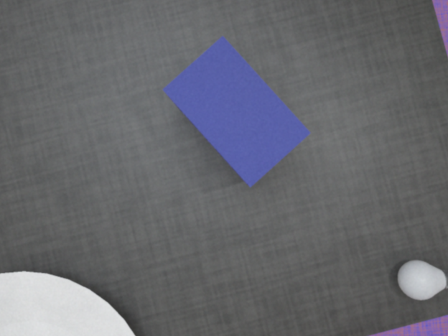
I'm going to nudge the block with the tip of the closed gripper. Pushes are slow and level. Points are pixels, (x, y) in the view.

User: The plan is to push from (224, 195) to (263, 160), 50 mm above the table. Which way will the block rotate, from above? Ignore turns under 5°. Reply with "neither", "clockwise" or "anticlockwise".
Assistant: anticlockwise
